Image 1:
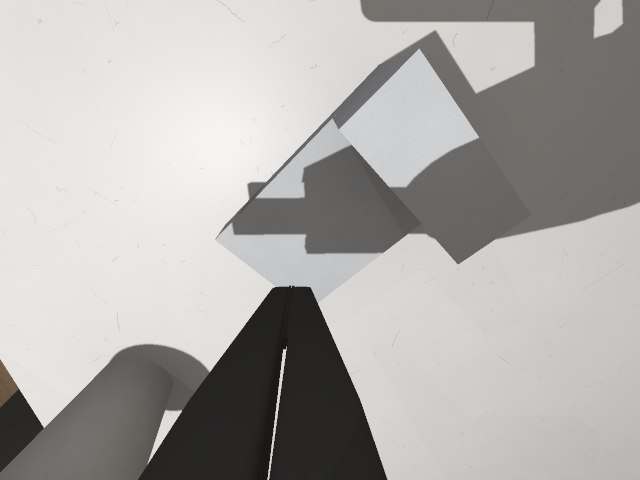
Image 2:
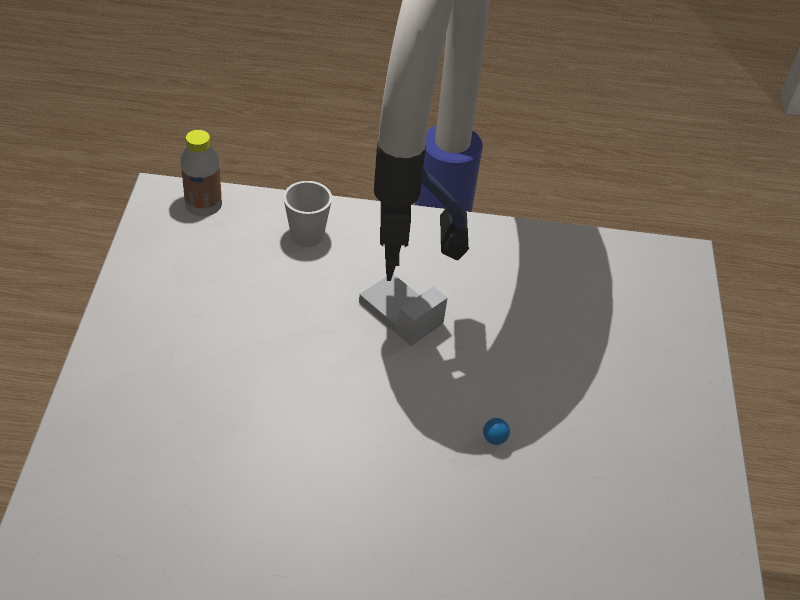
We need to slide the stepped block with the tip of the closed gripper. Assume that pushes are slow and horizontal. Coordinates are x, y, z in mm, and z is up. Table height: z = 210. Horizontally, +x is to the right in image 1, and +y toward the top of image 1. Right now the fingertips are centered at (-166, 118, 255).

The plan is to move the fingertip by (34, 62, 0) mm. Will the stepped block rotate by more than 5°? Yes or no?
Yes

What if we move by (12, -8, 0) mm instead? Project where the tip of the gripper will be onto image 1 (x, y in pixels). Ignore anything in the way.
(325, 307)
